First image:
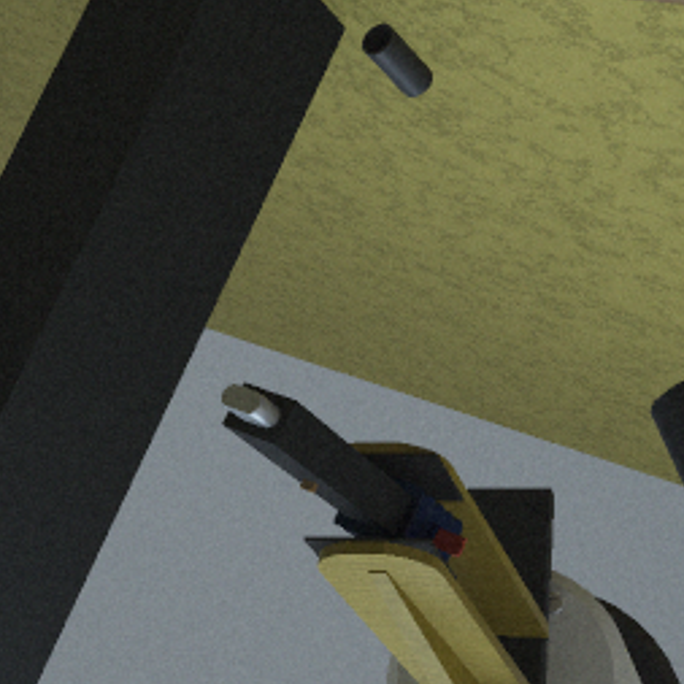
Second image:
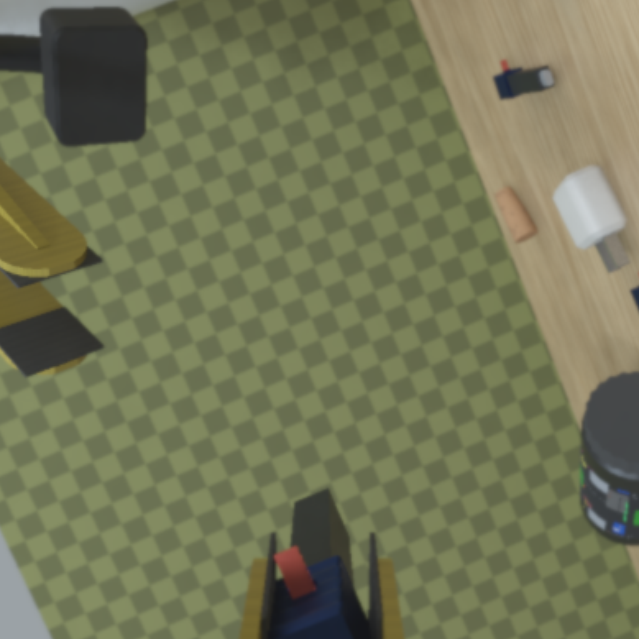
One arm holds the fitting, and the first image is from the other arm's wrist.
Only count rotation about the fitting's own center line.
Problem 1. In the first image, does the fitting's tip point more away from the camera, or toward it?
Toward
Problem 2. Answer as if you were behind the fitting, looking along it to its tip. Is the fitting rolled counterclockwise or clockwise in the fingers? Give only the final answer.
Counterclockwise
